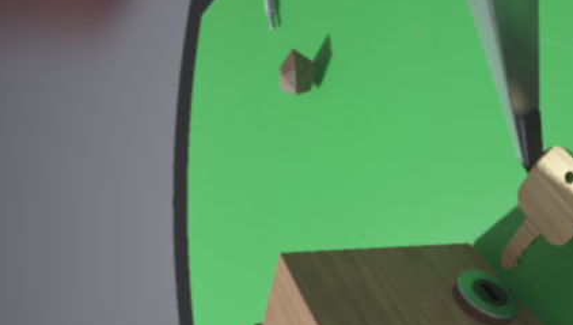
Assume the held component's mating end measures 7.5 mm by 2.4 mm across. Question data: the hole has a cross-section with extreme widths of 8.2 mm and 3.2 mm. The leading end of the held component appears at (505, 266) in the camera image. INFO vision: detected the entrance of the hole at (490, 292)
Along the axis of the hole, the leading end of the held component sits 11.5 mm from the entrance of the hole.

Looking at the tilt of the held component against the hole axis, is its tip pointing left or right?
Left
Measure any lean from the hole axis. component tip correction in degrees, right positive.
5
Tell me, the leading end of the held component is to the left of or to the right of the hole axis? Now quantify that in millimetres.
Right, 0.2 mm
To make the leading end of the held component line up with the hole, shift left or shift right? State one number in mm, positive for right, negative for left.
-0.2
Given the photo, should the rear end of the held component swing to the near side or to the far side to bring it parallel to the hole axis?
Far side
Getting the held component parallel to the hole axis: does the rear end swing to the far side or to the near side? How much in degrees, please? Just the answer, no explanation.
Far side, 4 deg
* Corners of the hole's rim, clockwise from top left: (479, 284), (486, 283), (500, 300), (494, 301)
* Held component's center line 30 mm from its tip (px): (557, 197)
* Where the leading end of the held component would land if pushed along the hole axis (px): (490, 293)
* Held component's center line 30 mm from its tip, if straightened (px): (551, 190)
